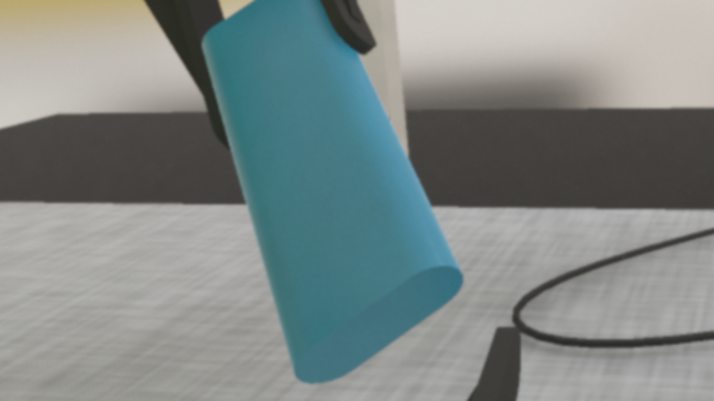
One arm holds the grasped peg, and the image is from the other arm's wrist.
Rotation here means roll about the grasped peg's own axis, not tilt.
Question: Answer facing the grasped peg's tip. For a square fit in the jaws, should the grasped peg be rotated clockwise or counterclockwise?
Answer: counterclockwise

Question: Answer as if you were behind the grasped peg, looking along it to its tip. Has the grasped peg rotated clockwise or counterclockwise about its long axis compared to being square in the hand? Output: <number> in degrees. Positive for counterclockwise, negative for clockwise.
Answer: 9

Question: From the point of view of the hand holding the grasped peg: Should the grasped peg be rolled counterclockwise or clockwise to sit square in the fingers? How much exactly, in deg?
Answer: clockwise, 9°

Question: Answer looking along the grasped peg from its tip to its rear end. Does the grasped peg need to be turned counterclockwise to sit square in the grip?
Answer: yes
